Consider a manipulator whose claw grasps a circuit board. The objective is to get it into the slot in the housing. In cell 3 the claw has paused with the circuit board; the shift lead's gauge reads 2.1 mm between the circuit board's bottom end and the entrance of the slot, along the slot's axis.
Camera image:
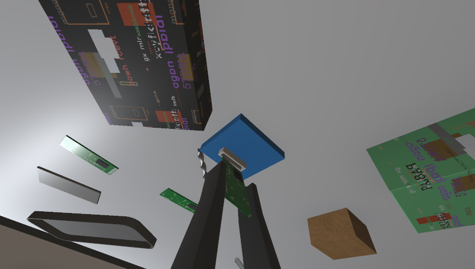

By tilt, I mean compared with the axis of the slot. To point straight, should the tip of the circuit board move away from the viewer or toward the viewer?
toward
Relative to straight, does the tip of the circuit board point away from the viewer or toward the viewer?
away
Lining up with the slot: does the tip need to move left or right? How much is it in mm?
right, 0.1 mm
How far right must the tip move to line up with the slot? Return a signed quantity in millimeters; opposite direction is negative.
0.1
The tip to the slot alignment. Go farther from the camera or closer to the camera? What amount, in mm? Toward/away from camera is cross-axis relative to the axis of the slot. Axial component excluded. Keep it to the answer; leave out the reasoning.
closer, 1.9 mm
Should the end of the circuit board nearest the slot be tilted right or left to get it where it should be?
right
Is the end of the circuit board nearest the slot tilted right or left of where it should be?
left
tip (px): (231, 164)
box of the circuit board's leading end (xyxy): [221, 156, 241, 173]
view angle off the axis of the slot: 48.8°
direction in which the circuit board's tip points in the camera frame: [-0.09, -0.25, 0.96]
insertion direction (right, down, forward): [0.13, -0.63, 0.76]
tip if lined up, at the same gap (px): (232, 163)
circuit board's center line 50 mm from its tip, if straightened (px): (221, 216)
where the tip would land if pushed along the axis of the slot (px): (232, 163)
